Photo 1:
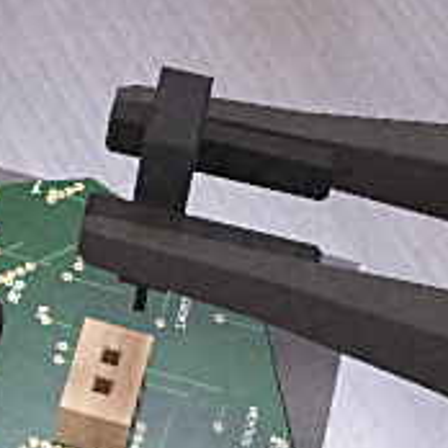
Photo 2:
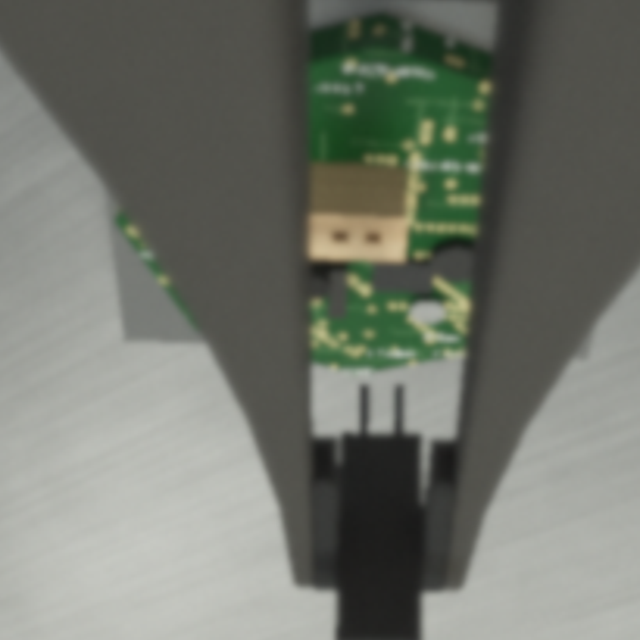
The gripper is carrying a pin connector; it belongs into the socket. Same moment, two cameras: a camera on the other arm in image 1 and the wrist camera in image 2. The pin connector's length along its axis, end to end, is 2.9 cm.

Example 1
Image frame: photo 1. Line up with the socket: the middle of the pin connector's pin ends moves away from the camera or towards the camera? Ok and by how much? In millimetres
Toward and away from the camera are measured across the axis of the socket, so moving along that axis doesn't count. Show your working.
Photo 1: tip at (142, 291), socket at (107, 370)
Photo 2: tip at (382, 387), socket at (356, 238)
Let g be the gap along the axis, d the offset away from photo 1's camera, and s the offset to the right in photo 1
s ≈ 2.1 mm
In photo 1 it looks 7.9 mm out along the axis: 0.5 g + 0.87 d - 0.01 s = 7.9
In photo 2 it looks 14.8 mm out along the axis: 0.77 g + 0.04 d - 0.64 s = 14.8
Solving: g = 21.1 mm, d = -3.0 mm
Answer: away, 3.0 mm

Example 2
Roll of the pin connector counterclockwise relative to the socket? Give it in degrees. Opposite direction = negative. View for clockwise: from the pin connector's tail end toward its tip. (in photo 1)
+2

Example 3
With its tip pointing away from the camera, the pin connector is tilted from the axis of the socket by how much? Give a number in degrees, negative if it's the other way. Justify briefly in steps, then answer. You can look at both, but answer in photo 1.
Tip at (142, 291)
20 mm back along its center line: (166, 170)
If it were straight, that would be at (165, 169)
The difference has a component of 0.0 px away from the camera
At about 9.44 px/mm, that's 0.0 / 9.44 = 0.0 mm
Its tail end leans asin(0.0 / 20) = 0° that way
Answer: 0
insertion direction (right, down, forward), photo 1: [0.00, 0.65, 0.76]
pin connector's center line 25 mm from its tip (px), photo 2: (379, 610)
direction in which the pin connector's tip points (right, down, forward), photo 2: [0.01, -0.86, 0.51]
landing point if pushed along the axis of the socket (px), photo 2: (384, 226)
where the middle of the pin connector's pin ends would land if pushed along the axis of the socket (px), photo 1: (122, 401)
